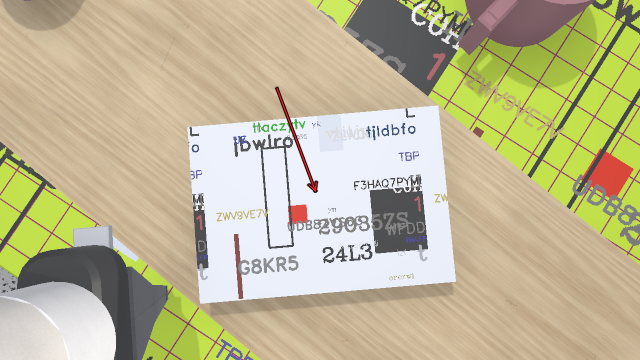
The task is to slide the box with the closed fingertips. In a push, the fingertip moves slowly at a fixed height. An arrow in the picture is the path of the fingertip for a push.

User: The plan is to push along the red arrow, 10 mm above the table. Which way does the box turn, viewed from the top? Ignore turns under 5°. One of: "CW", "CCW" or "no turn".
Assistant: no turn

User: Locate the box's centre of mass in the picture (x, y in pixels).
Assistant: [320, 204]
